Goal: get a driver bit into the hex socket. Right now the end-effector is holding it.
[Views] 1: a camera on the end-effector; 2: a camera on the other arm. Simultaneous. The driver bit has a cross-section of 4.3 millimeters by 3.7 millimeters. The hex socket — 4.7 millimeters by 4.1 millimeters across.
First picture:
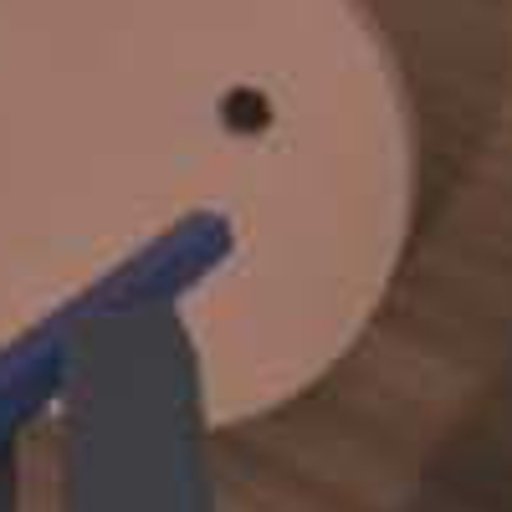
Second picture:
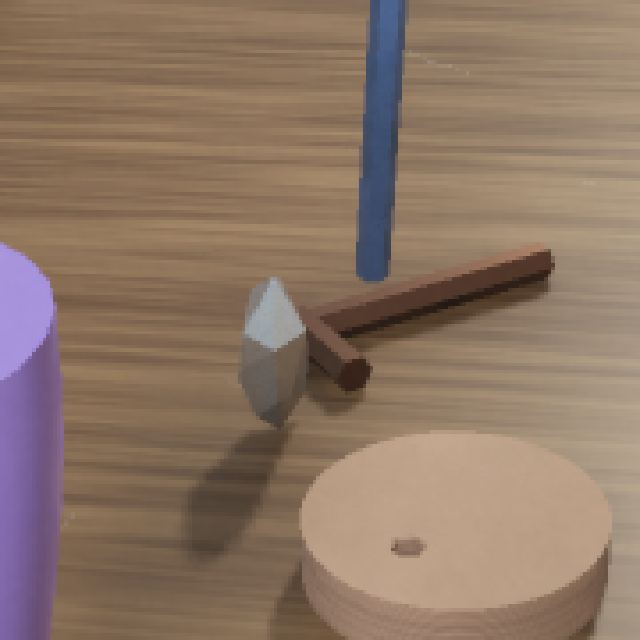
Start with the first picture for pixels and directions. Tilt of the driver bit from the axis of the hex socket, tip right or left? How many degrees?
Right, 5 deg
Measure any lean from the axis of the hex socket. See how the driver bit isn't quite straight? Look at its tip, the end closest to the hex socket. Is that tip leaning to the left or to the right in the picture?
Right
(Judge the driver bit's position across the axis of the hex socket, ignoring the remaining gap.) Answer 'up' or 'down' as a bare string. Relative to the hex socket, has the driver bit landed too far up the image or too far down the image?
down
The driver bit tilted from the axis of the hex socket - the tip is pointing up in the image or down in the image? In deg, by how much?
Up, 2 deg
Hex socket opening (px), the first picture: (244, 113)
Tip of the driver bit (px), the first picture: (206, 237)
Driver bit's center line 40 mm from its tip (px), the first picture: (27, 375)
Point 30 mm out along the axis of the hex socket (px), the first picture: (179, 163)
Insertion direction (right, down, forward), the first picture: [0.29, -0.07, 0.96]
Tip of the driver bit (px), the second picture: (371, 276)
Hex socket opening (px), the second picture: (407, 546)
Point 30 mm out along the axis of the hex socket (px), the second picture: (407, 354)
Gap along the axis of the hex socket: 39.6 mm
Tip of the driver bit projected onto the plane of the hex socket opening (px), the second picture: (375, 535)
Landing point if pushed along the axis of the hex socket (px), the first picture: (287, 159)
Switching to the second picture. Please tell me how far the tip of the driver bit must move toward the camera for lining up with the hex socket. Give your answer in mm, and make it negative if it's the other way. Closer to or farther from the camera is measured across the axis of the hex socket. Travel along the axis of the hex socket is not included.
+2.5
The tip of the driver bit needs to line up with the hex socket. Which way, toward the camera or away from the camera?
Toward
